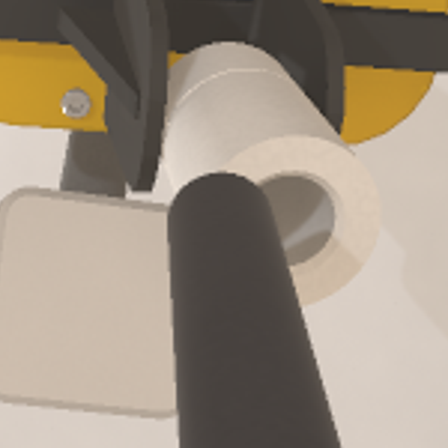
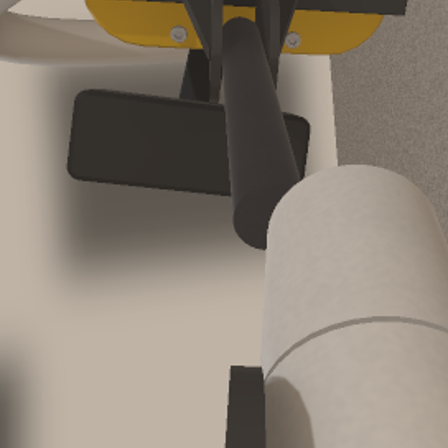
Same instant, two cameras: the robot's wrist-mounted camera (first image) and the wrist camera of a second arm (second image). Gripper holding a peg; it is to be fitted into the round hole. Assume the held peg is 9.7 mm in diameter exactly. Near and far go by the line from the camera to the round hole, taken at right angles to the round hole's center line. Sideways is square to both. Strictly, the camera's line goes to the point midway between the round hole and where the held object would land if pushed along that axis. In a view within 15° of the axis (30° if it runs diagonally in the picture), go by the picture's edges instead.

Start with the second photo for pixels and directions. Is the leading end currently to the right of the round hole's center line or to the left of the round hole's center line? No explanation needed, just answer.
Left

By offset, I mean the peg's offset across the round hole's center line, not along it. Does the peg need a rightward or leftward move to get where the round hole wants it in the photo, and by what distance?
Rightward, 9 mm

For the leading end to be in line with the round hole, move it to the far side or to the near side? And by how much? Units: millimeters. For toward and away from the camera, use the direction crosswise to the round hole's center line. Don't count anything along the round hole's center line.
Near side, 2 mm

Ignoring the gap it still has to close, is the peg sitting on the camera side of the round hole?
No

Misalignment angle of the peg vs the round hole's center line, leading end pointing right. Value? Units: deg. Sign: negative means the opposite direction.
7

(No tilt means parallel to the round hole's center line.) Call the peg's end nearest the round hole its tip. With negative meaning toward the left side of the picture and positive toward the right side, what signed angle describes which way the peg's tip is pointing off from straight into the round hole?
+7°
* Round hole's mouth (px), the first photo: [288, 225]
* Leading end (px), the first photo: [220, 222]
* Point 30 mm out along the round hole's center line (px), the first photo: [382, 387]
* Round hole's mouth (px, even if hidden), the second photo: [352, 239]
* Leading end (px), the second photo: [271, 218]
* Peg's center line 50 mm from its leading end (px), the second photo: [247, 80]
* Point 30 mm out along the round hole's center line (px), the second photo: [334, 125]
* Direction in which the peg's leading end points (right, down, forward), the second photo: [0.10, 0.41, -0.91]
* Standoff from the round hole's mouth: 8 mm
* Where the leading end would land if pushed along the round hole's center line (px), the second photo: [269, 259]
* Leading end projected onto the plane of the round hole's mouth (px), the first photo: [204, 187]

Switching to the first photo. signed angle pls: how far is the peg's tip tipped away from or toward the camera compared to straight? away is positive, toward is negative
+5°

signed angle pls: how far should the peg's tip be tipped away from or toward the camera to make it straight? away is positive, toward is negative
-5°
